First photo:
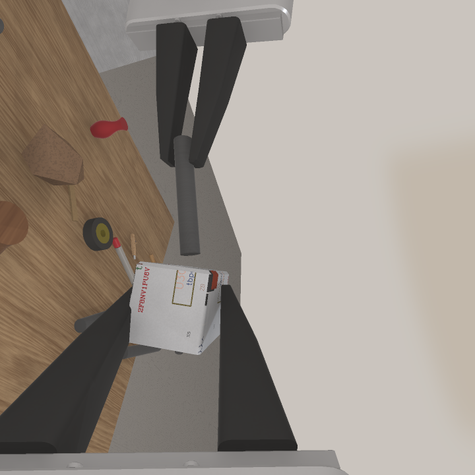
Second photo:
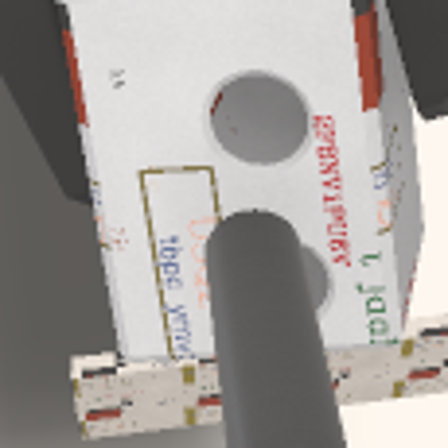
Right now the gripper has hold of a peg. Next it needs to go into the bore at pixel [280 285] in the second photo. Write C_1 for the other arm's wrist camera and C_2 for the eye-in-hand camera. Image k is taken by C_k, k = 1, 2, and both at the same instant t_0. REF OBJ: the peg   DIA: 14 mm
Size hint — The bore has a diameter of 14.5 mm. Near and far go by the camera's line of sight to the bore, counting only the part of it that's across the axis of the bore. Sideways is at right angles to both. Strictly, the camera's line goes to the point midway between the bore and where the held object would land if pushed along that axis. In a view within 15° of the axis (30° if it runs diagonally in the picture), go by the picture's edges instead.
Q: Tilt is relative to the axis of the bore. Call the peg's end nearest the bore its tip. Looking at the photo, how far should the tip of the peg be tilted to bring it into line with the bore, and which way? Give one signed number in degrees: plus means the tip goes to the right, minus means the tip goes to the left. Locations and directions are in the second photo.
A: 13°

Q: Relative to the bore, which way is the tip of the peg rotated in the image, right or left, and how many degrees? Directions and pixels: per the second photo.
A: Left, 13 degrees

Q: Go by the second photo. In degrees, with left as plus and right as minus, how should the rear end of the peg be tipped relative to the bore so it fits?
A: +13°

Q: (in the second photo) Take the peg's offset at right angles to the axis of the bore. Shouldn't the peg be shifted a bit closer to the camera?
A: No

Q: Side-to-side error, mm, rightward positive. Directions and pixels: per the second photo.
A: -6 mm

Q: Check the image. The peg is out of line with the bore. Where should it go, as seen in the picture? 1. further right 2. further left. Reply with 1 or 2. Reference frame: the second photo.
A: 1

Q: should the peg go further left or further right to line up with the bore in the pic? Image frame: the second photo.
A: further right
